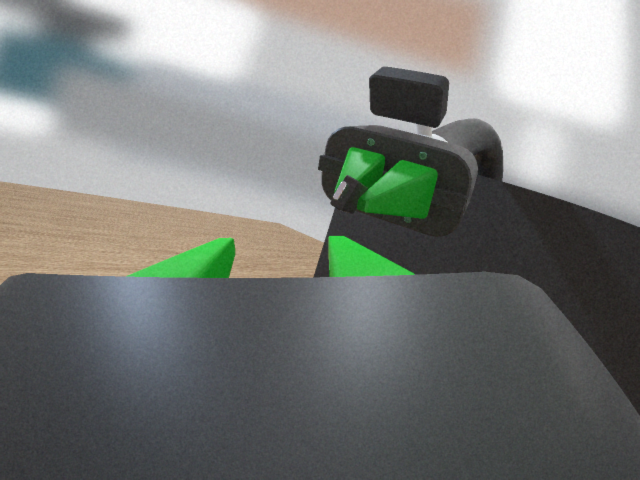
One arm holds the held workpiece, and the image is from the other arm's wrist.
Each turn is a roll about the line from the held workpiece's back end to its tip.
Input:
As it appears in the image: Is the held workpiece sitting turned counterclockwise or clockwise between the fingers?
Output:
Clockwise
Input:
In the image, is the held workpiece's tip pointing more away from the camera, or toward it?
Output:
Toward
